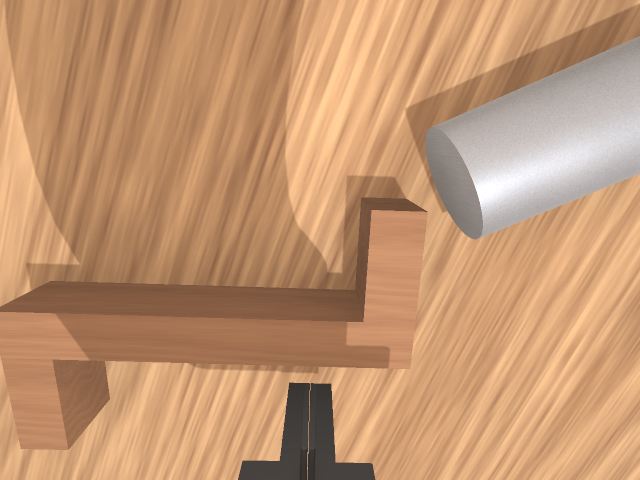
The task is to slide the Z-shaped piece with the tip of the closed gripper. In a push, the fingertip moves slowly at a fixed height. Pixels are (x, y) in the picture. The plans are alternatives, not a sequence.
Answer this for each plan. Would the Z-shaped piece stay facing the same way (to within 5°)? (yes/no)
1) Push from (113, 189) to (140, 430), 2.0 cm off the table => no
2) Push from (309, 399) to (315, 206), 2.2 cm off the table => no
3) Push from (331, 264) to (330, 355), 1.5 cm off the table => no
